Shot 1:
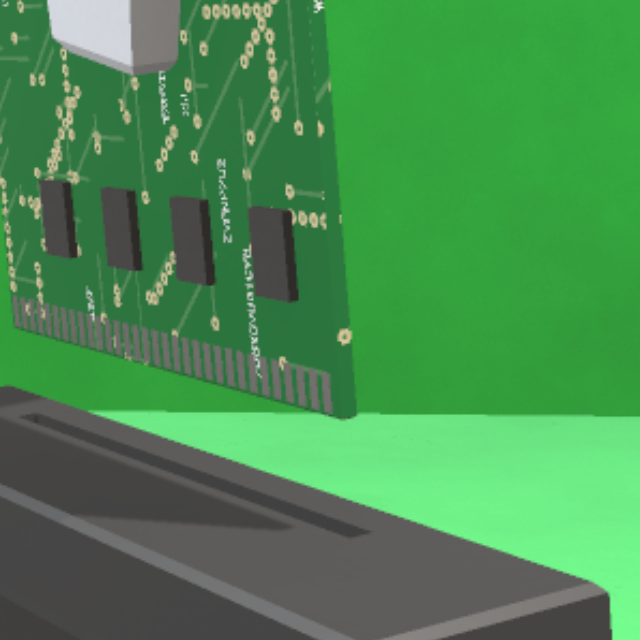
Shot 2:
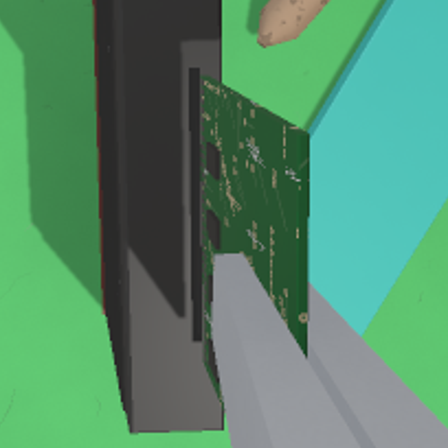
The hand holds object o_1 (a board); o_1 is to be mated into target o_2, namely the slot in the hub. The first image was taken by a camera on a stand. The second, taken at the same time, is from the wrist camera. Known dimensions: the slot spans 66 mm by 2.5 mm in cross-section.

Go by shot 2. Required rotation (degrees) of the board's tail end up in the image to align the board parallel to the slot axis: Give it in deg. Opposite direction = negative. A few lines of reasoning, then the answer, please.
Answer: Leading end at (205, 222)
10 mm back along its center line: (215, 238)
If it were straight, that would be at (215, 238)
The difference has a component of 0.0 px down in the image
At about 4.68 px/mm, that's 0.0 / 4.68 = 0.0 mm
Its tail end leans asin(0.0 / 10) = 0° that way
So: 0
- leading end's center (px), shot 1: (162, 367)
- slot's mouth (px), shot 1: (170, 466)
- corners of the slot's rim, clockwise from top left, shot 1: (19, 417), (38, 413), (370, 531), (347, 537)
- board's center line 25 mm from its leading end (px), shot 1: (139, 120)
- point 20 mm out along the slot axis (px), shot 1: (152, 272)
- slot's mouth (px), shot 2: (195, 208)
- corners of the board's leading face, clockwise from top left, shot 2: (200, 80), (207, 80), (210, 357), (203, 357)
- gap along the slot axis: 10.3 mm
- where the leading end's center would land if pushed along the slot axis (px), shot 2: (195, 208)
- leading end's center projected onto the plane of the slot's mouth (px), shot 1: (171, 466)
